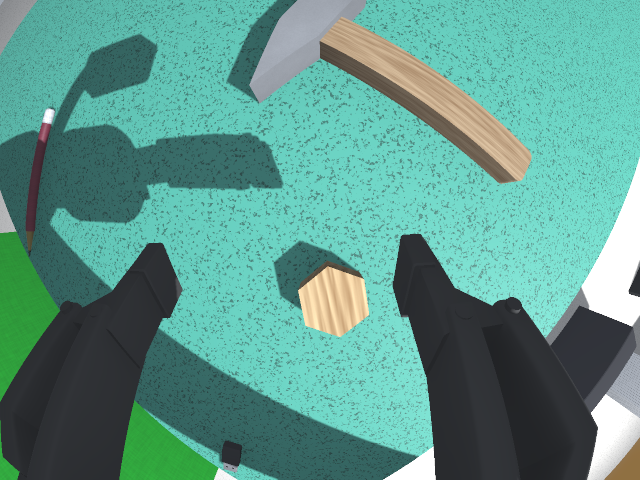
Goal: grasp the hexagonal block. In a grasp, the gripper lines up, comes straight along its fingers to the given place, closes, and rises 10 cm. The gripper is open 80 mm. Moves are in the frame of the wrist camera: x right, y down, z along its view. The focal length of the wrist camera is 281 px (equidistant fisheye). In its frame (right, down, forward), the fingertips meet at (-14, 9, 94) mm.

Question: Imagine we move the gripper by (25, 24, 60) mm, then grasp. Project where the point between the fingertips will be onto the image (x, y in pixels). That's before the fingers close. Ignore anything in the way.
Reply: (340, 299)

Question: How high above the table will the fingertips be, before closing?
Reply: 13 mm

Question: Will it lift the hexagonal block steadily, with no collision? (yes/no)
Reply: yes

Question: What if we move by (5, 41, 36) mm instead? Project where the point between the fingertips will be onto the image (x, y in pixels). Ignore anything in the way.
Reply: (300, 343)

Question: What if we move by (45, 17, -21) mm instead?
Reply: (429, 331)

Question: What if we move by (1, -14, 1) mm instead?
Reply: (281, 225)

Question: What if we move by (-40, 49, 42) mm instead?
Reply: (219, 349)

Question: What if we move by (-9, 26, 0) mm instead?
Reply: (255, 339)

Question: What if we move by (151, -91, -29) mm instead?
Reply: (605, 69)

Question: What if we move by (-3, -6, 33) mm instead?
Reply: (282, 245)
